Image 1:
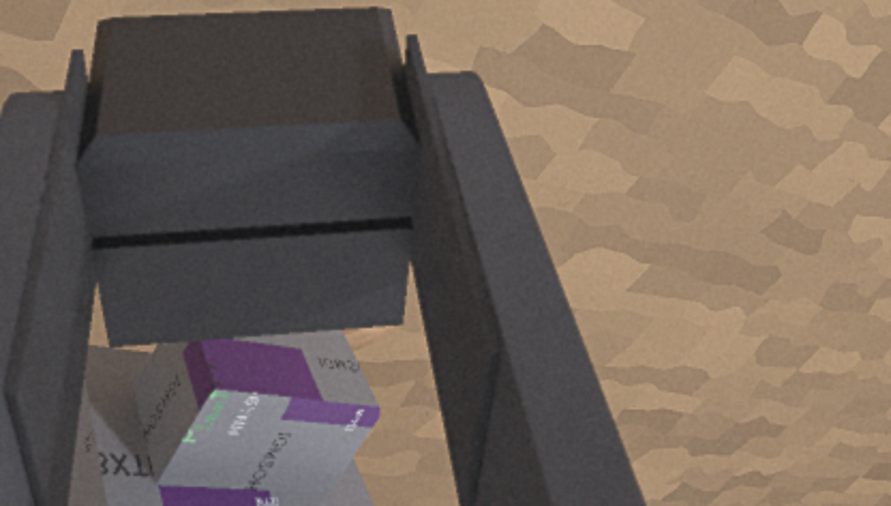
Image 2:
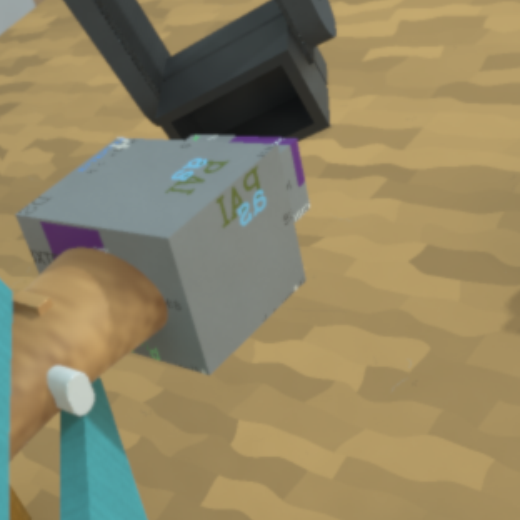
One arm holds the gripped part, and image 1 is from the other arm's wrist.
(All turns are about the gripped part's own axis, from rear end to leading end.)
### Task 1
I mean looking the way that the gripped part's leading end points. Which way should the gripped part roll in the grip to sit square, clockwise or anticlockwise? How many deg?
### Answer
Anticlockwise, 6°
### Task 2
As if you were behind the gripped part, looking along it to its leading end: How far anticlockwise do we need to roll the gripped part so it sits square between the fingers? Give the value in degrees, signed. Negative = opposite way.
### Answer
6
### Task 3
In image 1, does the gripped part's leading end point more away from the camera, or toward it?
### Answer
Toward
